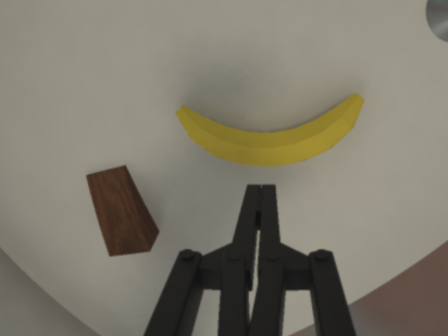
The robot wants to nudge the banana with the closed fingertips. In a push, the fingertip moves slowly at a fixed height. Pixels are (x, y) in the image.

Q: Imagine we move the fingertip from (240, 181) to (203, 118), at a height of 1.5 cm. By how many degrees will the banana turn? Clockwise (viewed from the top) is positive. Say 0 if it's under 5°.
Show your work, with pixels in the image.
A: In the image, it goes mostly up.
The center of mass is at (271, 139).
The push's line passes left of the center of mass.
Pushing up, left of the center of mass, turns it clockwise.
Answer: 24
